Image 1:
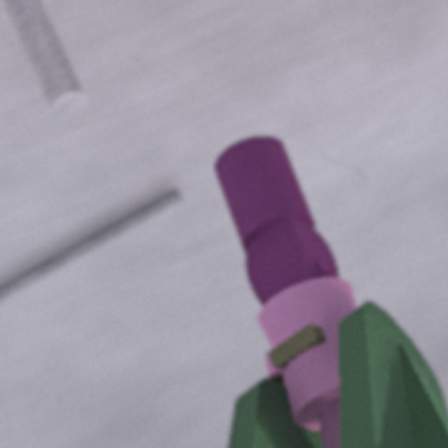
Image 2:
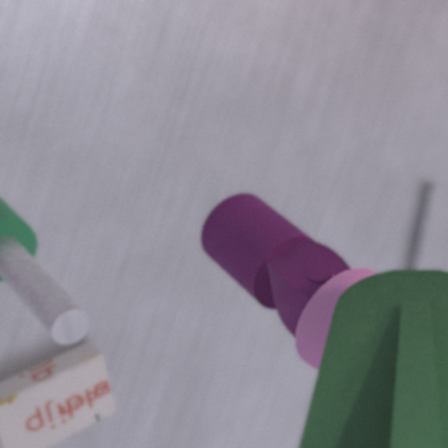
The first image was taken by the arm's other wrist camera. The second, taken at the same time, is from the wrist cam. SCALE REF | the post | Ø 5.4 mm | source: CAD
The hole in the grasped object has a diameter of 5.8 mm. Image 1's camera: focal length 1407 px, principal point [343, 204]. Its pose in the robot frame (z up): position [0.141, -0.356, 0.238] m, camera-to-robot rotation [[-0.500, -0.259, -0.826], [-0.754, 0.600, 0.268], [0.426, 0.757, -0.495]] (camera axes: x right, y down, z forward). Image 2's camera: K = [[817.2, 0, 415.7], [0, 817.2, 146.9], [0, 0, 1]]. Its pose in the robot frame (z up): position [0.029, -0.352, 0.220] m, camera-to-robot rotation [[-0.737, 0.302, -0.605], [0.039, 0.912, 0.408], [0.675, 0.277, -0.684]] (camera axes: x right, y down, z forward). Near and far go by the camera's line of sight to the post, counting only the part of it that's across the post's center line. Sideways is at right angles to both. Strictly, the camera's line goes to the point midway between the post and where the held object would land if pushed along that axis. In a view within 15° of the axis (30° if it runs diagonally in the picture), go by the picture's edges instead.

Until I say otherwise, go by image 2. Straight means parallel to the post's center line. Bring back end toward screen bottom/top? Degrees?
Toward screen top, 3.8°
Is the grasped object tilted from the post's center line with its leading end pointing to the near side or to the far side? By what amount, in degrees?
4.9 degrees to the near side
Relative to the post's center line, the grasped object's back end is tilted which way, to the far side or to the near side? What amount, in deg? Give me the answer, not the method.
4.9 degrees to the far side
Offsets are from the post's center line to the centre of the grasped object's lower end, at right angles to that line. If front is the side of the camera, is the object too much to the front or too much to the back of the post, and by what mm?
Too much to the back, 1.0 mm.
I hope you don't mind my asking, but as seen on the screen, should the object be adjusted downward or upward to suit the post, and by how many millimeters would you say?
Downward, 24.5 mm
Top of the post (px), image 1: [69, 105]
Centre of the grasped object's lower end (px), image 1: [249, 156]
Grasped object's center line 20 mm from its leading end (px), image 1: [292, 272]
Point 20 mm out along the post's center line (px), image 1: [120, 215]
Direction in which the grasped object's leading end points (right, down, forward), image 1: [-0.34, -0.81, 0.47]
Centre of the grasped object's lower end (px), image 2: [233, 226]
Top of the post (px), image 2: [71, 327]
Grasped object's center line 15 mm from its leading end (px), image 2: [293, 277]
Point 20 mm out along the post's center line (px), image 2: [133, 395]
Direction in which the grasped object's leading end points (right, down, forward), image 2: [-0.66, -0.38, 0.64]
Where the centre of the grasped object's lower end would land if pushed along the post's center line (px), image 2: [196, 202]
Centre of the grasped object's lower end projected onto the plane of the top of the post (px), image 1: [220, 103]
